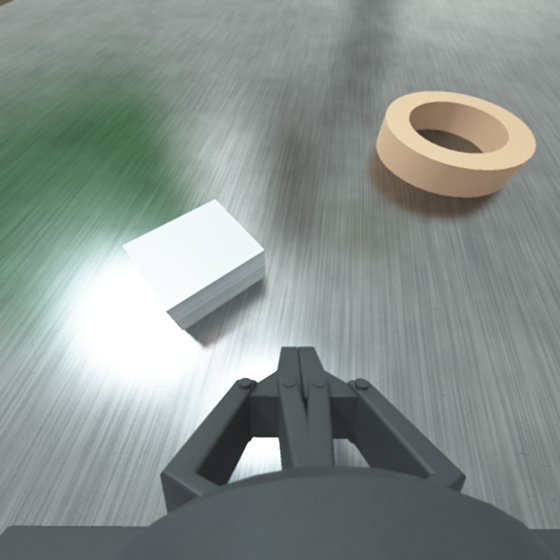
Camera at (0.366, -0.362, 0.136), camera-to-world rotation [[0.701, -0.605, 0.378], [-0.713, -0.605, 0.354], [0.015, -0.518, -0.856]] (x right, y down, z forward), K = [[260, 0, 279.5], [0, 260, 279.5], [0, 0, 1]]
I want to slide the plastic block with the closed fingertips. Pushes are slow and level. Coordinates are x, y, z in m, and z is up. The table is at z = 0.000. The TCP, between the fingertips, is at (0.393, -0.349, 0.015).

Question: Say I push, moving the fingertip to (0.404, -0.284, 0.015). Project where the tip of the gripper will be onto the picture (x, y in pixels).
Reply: (225, 266)

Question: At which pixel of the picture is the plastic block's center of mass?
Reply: (199, 261)

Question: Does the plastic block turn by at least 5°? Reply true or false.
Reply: true

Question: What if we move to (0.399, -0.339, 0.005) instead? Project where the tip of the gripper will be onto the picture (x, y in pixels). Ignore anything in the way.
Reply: (288, 346)

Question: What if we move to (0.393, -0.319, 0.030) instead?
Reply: (249, 307)
